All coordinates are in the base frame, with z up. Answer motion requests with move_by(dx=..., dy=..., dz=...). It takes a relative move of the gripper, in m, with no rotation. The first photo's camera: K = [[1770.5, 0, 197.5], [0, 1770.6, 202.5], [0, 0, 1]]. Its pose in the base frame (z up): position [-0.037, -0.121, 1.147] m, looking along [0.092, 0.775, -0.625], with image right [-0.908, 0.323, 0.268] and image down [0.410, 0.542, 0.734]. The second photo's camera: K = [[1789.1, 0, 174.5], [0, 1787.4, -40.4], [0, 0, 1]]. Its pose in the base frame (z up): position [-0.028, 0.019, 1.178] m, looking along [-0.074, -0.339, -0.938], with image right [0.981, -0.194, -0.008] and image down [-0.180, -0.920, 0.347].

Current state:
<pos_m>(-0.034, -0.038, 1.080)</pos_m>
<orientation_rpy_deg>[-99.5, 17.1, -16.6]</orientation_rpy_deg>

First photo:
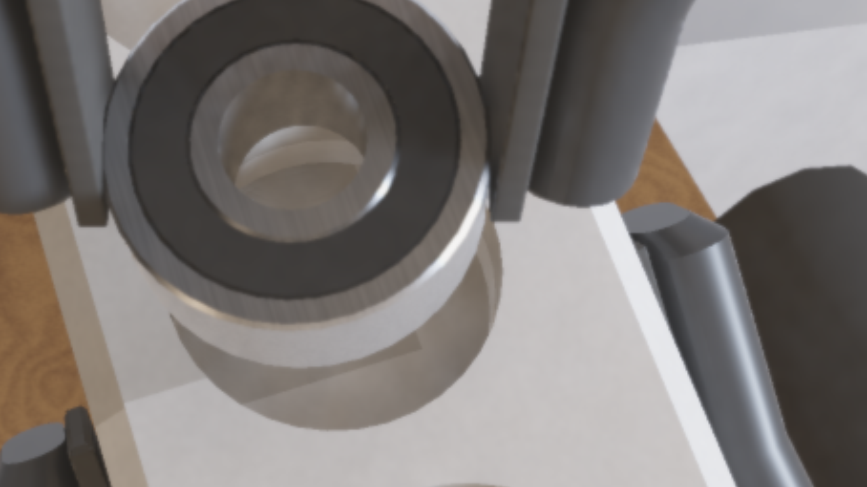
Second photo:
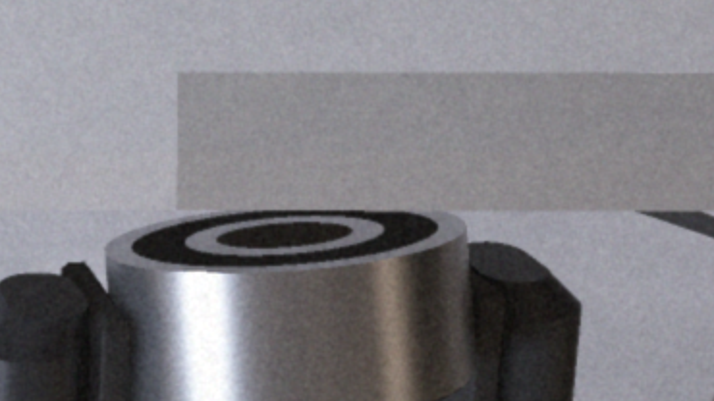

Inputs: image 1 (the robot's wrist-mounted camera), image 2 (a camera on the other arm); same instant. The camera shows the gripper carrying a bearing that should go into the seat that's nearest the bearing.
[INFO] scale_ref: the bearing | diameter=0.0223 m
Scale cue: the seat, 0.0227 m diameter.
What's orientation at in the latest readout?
[-99.5, 17.1, -16.6]

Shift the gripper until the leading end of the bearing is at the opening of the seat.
move_by(dx=0.001, dy=0.012, dz=-0.002)
